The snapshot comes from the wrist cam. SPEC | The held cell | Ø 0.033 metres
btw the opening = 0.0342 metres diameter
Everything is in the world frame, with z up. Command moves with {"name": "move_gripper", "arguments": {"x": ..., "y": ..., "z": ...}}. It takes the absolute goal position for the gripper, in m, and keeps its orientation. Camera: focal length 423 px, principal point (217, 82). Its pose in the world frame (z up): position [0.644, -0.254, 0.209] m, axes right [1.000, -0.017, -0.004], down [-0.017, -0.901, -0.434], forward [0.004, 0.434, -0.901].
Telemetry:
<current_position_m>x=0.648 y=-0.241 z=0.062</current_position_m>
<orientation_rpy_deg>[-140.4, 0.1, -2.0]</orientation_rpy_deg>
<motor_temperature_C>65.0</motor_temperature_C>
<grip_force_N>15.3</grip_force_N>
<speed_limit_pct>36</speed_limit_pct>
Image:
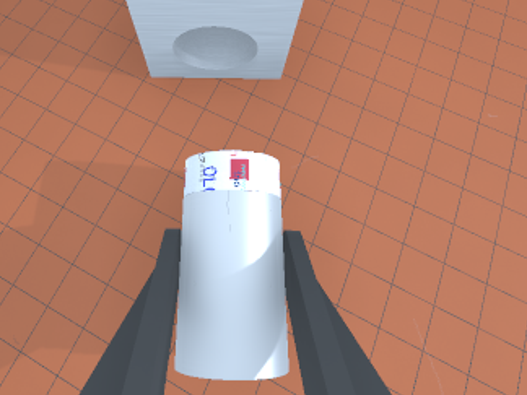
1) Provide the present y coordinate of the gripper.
-0.241 m
